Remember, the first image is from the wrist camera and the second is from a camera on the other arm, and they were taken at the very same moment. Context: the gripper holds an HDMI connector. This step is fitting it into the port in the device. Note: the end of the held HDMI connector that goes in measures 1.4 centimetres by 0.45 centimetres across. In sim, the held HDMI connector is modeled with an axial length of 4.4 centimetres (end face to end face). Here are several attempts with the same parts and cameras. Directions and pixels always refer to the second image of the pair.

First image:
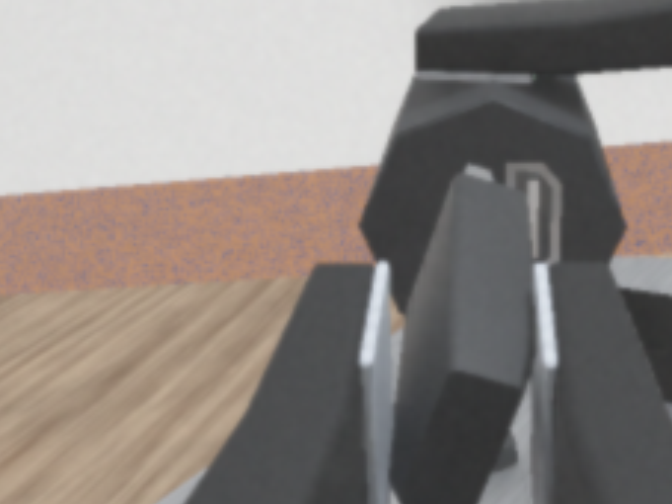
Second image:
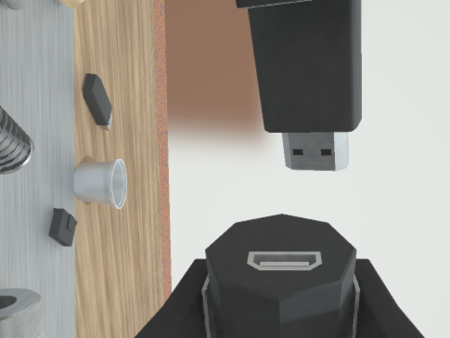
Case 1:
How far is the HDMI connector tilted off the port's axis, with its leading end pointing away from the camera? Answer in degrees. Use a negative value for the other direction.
1

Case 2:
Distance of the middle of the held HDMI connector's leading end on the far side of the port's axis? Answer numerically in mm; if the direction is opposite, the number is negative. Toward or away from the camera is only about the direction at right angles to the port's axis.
9

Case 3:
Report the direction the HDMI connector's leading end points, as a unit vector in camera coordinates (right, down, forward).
[0.11, 0.86, 0.50]

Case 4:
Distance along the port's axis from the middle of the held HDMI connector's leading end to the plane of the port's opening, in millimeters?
19 mm

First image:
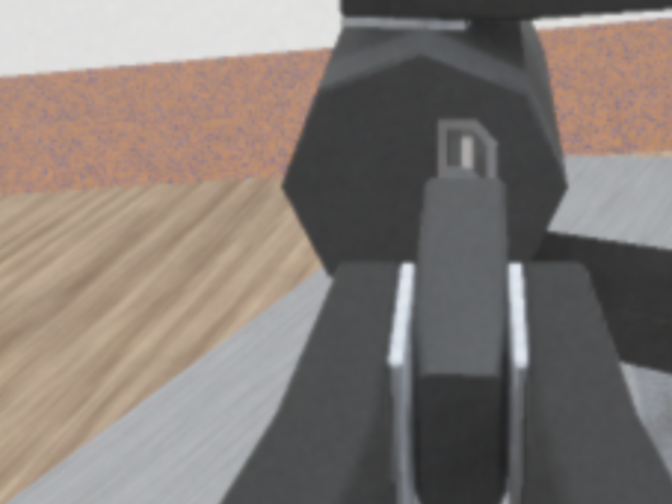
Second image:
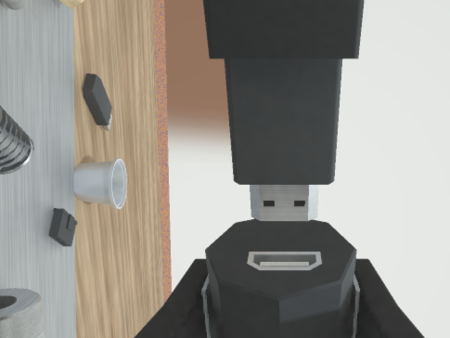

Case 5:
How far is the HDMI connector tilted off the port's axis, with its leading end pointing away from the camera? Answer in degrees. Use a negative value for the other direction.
0

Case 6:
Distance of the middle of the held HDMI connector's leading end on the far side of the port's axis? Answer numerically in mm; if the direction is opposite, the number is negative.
0

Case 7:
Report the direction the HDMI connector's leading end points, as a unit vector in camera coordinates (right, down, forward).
[0.00, 0.87, 0.48]

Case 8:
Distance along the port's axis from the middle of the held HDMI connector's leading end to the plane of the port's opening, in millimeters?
11 mm

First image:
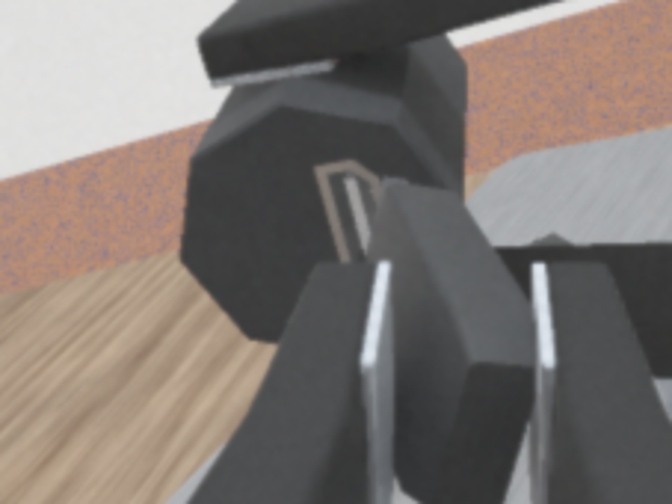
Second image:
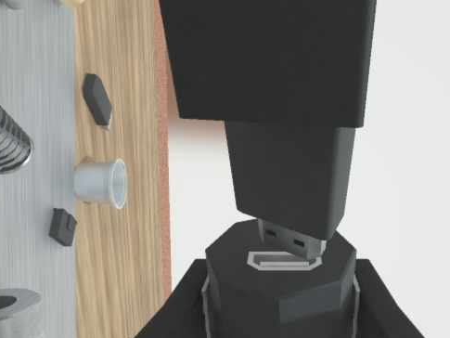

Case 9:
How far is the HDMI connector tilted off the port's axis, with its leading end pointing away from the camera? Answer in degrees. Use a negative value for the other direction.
15

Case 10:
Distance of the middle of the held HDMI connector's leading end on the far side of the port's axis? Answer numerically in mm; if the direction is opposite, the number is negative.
-4

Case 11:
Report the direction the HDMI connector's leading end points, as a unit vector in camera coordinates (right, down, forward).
[0.01, 0.72, 0.70]

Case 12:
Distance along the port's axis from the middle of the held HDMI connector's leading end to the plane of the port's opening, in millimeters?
7 mm

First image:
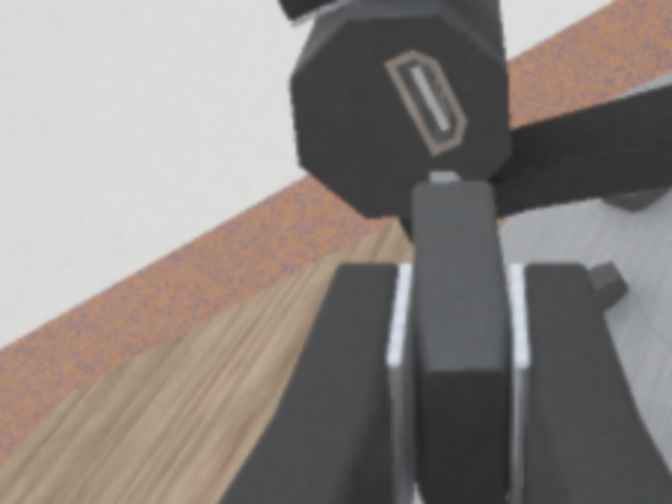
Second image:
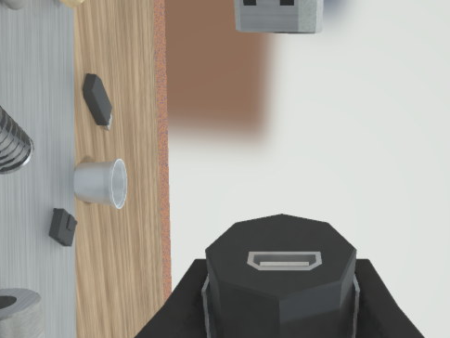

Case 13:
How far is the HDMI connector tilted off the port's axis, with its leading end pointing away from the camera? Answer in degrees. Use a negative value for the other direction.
2

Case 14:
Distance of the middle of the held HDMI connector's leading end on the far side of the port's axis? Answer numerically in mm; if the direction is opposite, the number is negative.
-3

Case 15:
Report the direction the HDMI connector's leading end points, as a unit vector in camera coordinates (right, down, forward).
[0.00, 0.85, 0.52]

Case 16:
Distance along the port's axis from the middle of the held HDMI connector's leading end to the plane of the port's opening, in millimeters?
46 mm
